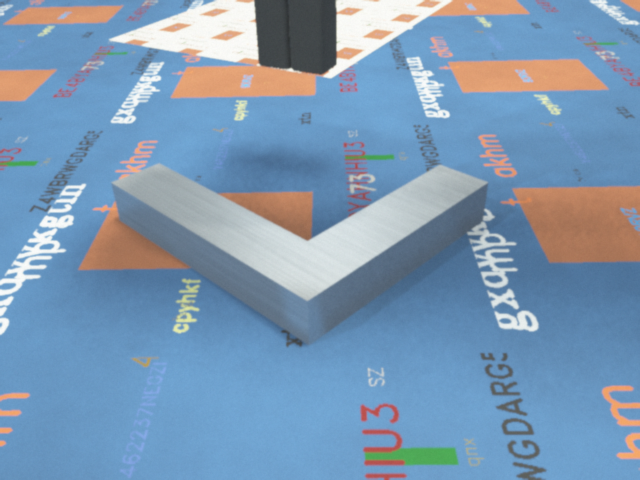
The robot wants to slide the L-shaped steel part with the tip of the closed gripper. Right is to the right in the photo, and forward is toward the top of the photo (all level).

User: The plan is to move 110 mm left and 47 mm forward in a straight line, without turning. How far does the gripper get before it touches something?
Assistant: All the way
